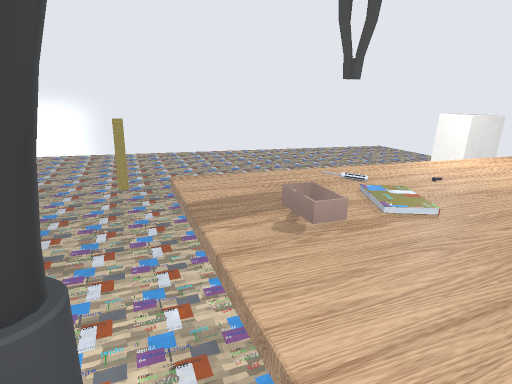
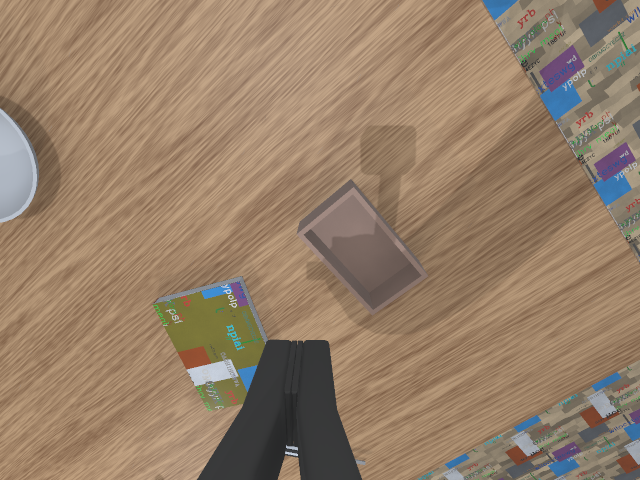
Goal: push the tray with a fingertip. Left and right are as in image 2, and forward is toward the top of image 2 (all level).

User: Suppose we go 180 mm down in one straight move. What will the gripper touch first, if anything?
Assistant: The tray
